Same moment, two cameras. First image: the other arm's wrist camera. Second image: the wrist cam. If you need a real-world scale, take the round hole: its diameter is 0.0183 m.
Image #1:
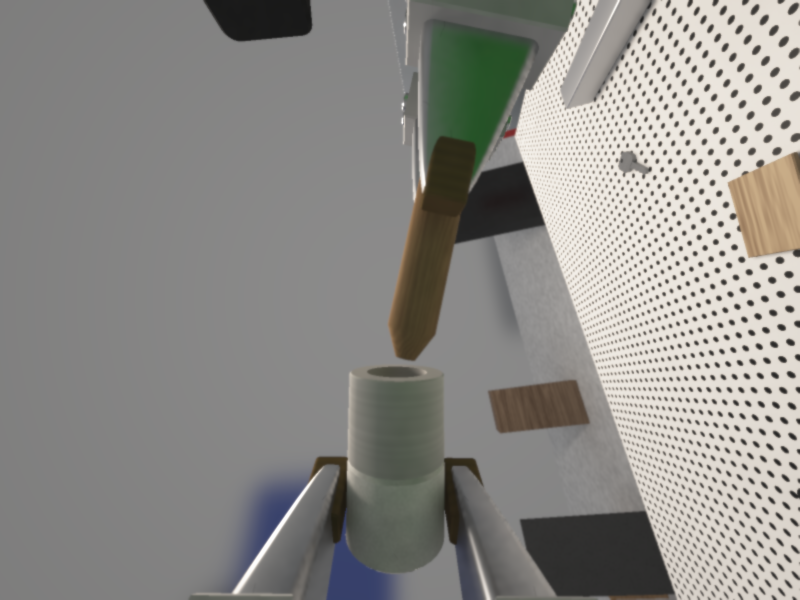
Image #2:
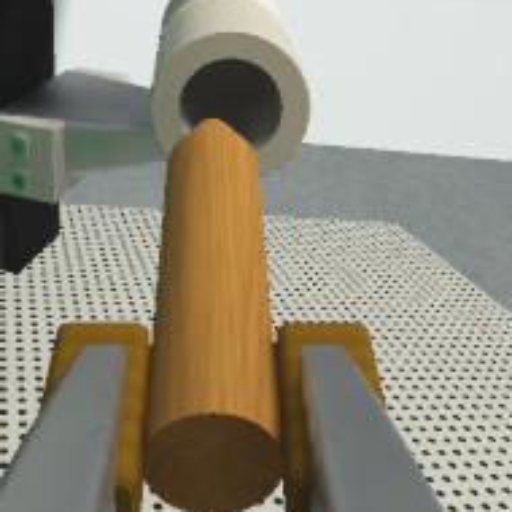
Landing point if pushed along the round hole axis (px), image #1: (405, 373)
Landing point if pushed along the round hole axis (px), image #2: (211, 122)
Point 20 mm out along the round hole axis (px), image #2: (236, 162)

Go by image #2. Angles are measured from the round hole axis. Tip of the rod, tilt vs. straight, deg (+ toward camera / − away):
12°
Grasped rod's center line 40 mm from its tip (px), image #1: (432, 228)
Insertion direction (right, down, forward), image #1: [-0.01, 1.00, -0.08]

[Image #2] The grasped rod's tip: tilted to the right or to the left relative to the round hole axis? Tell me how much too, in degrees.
Right, 2°
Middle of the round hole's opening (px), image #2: (230, 108)
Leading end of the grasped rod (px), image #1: (405, 358)
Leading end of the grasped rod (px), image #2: (212, 133)
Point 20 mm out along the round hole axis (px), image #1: (397, 306)

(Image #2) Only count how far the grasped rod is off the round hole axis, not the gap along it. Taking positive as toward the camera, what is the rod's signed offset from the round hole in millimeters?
-2.2 mm

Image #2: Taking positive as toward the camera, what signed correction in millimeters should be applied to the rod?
+2.2 mm
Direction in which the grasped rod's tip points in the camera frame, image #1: [-0.21, 0.98, -0.06]
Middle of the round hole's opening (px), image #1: (396, 371)
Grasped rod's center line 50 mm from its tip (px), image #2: (212, 422)
